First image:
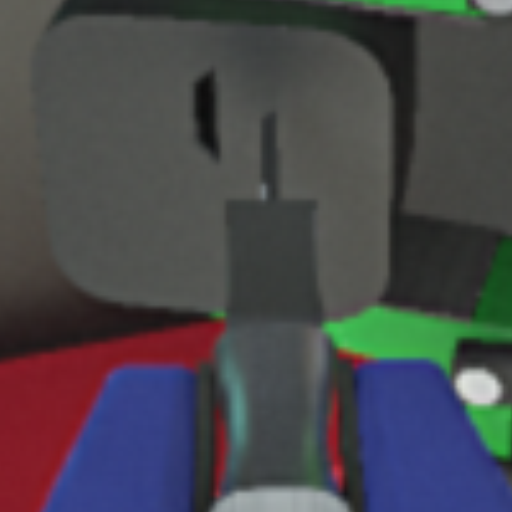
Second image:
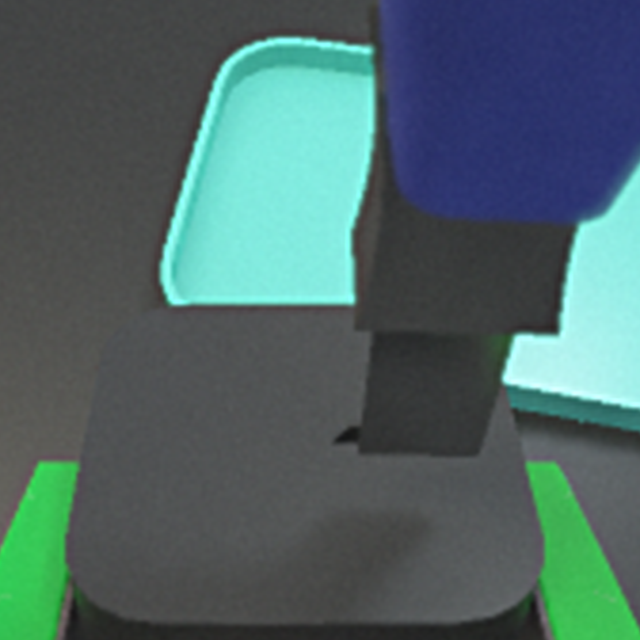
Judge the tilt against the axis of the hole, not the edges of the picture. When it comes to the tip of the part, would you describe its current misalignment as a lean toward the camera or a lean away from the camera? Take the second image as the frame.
Away
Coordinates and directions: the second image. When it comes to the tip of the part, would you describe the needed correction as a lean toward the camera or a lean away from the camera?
Toward
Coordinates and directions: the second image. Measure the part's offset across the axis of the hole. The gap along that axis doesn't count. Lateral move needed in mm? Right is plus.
-2 mm
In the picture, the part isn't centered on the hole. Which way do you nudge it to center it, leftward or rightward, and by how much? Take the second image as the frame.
Leftward, 2 mm
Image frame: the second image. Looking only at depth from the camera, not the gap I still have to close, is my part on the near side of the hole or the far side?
It's on the near side.
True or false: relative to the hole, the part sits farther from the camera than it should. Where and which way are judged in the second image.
False
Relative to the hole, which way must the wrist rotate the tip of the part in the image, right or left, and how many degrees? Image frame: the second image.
Right, 2 degrees
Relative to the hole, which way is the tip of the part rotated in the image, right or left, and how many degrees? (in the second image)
Left, 2 degrees
